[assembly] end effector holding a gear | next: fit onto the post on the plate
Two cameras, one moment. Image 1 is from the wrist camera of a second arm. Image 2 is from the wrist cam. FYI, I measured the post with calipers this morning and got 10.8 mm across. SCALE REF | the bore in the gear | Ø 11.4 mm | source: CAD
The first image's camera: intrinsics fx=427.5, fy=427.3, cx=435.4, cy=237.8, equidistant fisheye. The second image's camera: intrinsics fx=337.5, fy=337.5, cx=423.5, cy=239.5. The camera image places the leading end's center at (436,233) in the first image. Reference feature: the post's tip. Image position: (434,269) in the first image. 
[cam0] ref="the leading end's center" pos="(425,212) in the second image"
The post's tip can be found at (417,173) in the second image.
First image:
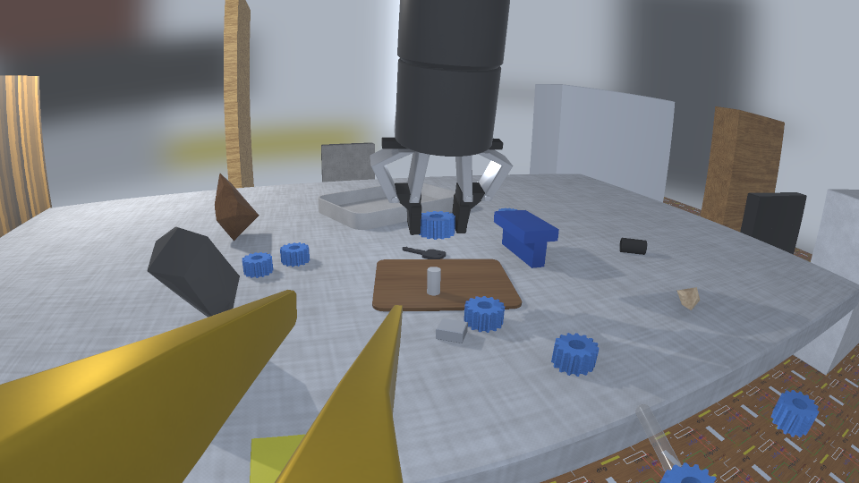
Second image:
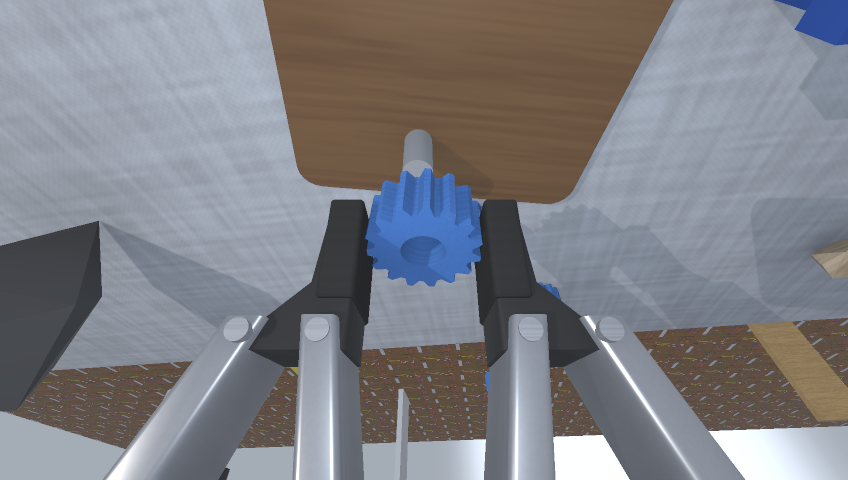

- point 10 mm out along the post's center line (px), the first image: (434,257)
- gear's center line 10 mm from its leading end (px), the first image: (436,221)
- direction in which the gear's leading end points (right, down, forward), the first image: [0.00, 0.94, 0.33]
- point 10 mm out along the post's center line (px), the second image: (417,191)
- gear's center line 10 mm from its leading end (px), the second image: (423,238)
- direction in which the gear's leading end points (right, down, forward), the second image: [0.03, -0.73, 0.69]
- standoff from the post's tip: 28 mm
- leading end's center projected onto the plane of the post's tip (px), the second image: (424,156)
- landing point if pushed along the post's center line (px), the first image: (435,266)

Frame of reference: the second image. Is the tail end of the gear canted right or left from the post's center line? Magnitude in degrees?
2° left

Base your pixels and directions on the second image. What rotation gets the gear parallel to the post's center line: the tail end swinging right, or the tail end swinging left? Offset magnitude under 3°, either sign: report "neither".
neither

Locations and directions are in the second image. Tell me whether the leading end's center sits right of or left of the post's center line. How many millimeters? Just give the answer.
2 mm right

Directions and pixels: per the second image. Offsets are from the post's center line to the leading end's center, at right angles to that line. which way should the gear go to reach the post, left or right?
left

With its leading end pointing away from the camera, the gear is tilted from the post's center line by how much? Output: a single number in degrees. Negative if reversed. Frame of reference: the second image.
0

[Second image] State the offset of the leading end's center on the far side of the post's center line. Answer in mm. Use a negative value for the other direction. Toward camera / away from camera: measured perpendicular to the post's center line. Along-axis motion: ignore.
-7

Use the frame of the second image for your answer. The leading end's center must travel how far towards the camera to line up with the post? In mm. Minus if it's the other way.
-7

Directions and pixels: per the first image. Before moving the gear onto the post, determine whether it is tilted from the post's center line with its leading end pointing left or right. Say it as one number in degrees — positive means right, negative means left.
2

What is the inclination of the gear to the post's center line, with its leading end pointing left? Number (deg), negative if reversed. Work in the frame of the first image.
-2
